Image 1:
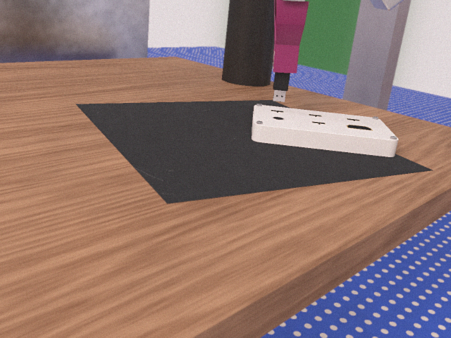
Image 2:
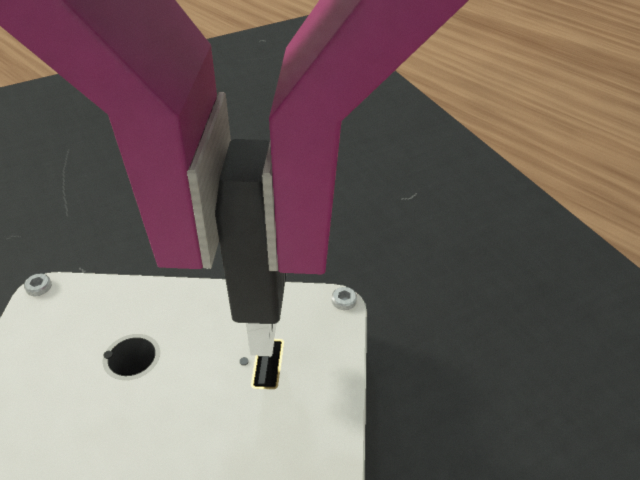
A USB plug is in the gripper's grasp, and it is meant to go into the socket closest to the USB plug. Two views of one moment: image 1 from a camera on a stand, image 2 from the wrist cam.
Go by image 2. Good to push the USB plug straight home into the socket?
Yes. It's lined up and straight, so guide it straight in.
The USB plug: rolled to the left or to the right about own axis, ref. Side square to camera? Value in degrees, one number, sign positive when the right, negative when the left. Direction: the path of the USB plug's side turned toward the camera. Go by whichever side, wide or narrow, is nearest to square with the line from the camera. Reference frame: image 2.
-12
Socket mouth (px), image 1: (277,111)
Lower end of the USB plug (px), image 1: (278,101)
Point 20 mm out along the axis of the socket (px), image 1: (279,92)
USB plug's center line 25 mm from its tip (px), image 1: (281,77)
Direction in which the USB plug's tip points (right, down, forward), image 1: [-0.10, 0.93, 0.35]
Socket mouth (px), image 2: (267,363)
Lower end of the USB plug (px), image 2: (264,332)
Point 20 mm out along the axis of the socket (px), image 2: (261,304)
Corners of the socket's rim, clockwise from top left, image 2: (260,339), (282,340), (275,387), (252,386)
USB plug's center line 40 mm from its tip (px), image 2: (248,182)
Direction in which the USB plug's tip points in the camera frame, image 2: [0.00, 0.72, 0.69]
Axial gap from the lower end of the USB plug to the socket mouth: 11 mm
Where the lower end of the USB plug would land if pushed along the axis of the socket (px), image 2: (267,363)
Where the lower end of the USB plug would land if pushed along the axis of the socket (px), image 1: (277,111)
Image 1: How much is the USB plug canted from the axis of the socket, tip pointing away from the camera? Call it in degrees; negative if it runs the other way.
0
